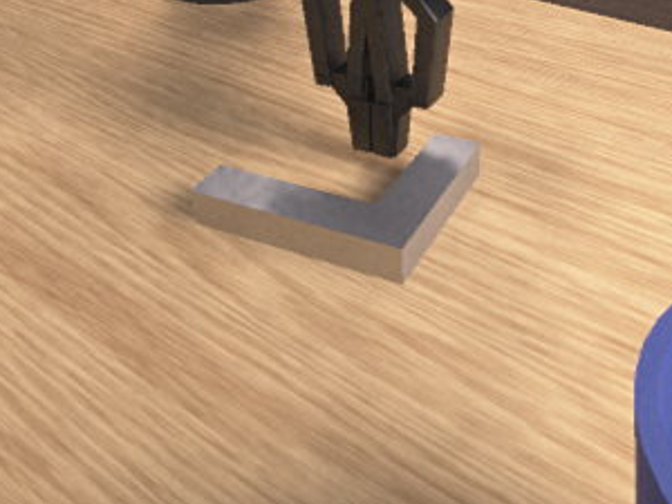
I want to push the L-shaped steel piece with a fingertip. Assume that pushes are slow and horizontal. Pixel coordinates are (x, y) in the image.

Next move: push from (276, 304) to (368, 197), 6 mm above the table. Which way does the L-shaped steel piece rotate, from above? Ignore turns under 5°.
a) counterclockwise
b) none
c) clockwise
b
